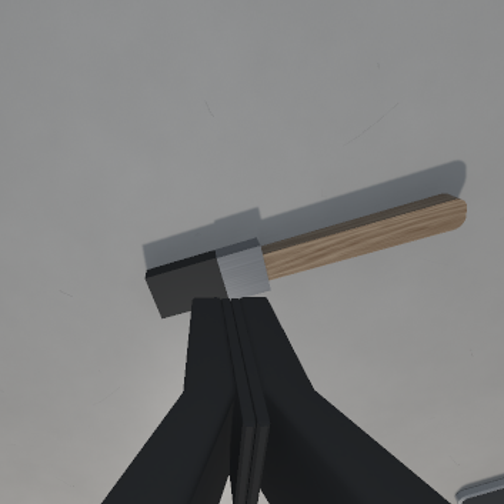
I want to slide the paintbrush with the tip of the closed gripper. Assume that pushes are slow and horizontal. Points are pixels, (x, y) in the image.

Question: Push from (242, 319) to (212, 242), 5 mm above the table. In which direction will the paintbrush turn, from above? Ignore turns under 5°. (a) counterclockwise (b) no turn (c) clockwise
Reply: c
